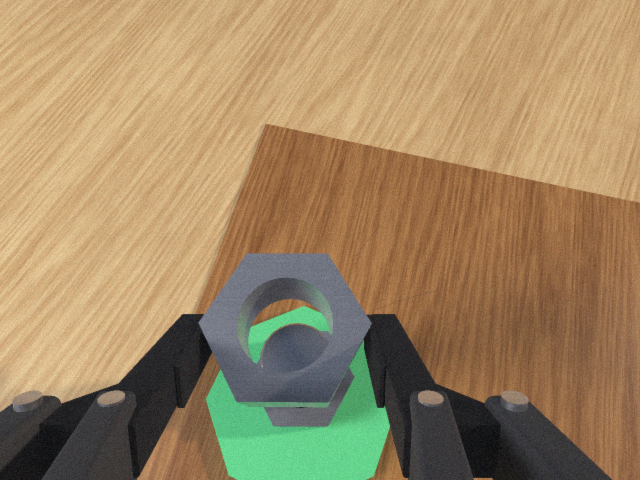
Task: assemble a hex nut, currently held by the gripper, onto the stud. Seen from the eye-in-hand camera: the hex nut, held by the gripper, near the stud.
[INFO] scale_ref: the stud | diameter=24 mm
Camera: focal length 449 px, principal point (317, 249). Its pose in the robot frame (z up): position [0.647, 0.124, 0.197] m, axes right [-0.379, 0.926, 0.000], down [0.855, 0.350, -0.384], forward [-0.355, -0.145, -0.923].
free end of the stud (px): (296, 358)
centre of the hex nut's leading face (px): (289, 338)
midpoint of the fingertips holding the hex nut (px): (288, 331)
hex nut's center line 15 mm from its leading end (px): (286, 327)
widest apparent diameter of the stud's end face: 70 px
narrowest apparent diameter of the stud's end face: 68 px
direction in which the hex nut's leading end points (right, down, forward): [0.00, 0.38, 0.92]
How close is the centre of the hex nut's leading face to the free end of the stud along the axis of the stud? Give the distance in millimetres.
Can't tell exactly from nearly end-on: probably 8 to 24 mm. A look from the side would help.
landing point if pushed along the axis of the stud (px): (291, 345)
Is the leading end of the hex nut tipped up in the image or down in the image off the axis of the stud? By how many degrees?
0 degrees
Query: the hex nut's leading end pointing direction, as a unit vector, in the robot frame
[0.00, 0.00, -1.00]
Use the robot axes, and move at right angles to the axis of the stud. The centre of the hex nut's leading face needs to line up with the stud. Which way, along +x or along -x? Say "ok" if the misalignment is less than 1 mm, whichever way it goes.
+x
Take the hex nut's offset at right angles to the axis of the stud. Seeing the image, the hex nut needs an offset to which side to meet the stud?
The right
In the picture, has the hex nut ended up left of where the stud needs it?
Yes
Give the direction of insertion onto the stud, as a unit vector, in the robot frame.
[0.00, 0.00, -1.00]
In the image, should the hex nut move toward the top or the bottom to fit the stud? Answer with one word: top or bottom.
bottom
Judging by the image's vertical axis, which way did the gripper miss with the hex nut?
Up
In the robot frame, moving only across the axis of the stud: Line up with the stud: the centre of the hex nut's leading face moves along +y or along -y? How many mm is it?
3.0 mm +y
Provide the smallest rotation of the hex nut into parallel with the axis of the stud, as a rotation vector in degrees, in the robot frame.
[0, 0, 0]
